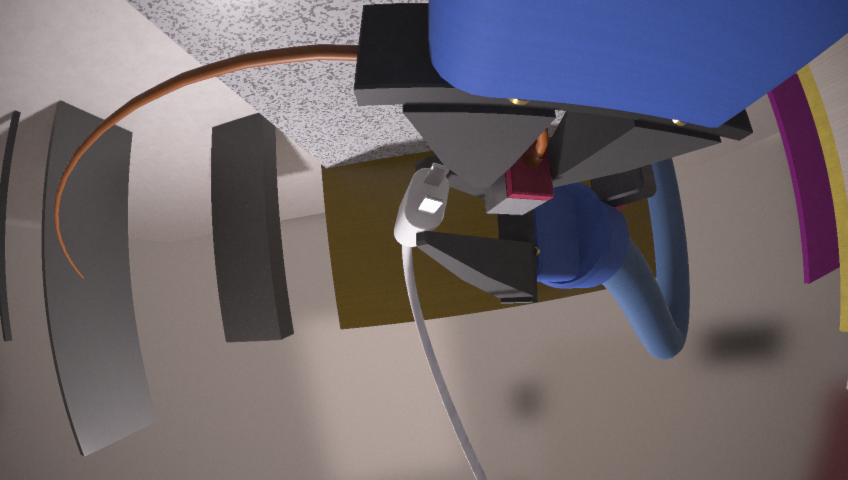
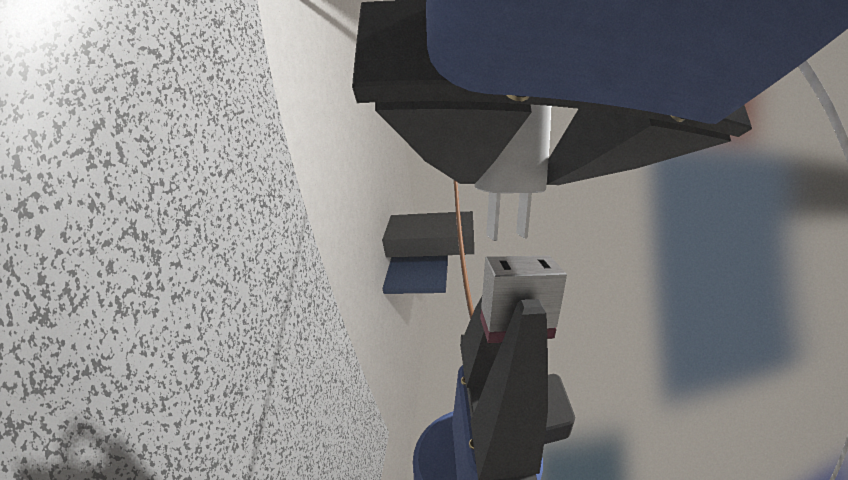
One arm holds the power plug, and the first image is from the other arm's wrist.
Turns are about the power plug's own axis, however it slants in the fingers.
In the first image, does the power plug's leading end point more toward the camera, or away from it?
Toward
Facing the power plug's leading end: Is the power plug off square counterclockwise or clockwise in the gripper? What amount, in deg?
13° clockwise
